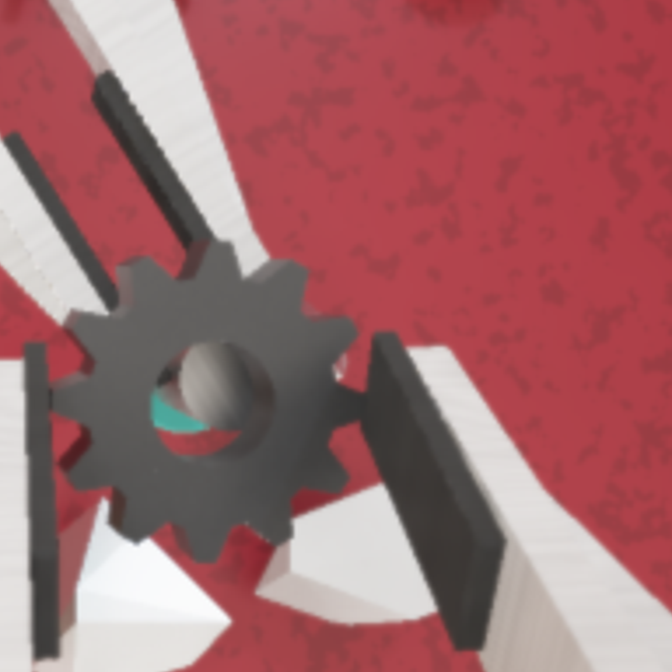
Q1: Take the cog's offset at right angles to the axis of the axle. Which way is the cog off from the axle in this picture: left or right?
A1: left
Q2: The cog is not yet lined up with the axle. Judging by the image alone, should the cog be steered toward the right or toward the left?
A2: Toward the right
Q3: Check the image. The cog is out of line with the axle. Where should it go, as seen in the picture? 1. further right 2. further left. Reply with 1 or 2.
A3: 1
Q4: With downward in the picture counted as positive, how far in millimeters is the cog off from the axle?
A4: +1.4 mm
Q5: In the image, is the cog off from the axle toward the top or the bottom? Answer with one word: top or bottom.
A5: bottom
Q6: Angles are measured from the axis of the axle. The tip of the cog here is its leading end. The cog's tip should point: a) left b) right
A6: b
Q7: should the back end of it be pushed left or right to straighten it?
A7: left
